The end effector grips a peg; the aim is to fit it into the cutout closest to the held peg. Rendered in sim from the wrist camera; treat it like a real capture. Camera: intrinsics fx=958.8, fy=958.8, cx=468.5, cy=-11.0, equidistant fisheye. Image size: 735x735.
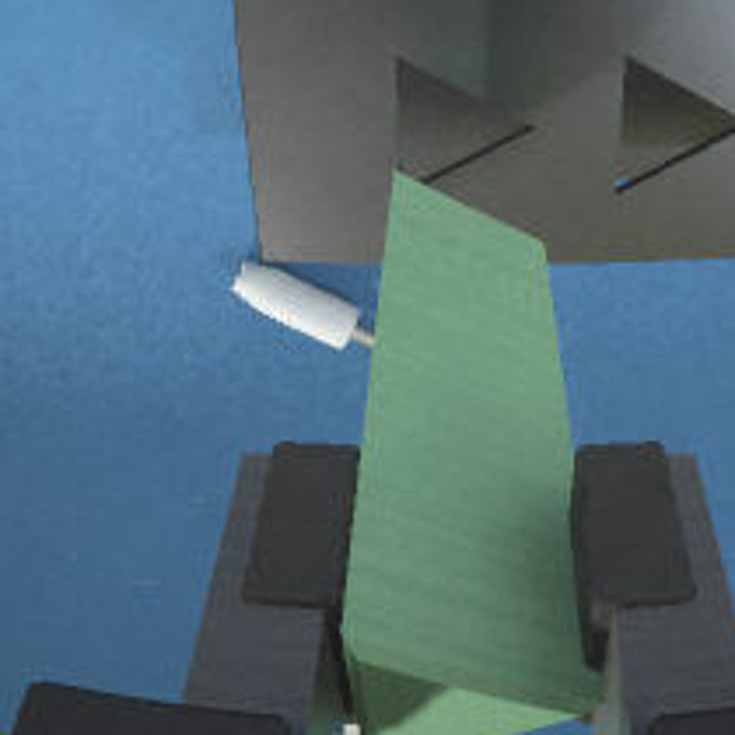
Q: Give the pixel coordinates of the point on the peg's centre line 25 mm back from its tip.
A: [444, 346]
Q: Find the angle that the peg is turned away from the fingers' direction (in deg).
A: 1
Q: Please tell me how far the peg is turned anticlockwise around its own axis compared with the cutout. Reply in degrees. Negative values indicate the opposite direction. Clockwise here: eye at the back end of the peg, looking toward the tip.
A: 0
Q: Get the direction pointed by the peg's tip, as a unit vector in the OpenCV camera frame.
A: [-0.01, -0.32, 0.95]
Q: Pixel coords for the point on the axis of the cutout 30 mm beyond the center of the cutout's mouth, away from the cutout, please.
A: [438, 232]
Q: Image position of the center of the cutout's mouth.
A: [443, 128]
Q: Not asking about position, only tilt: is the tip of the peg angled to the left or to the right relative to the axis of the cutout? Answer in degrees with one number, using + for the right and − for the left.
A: -1
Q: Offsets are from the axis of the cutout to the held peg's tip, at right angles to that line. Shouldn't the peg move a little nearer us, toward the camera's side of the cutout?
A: Yes
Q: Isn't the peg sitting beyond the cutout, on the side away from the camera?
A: Yes
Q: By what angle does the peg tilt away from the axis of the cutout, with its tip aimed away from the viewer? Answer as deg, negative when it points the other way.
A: 0
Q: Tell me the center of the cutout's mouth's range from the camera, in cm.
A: 15.2 cm
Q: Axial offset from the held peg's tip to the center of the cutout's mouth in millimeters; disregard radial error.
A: 16.0 mm
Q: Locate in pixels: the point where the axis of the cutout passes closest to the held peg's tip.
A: [440, 179]
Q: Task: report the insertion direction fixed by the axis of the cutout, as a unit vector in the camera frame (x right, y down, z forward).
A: [0.00, -0.32, 0.95]
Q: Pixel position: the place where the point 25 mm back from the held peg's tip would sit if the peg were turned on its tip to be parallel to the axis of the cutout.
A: [442, 347]
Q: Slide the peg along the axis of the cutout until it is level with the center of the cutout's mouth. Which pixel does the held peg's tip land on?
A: [448, 185]
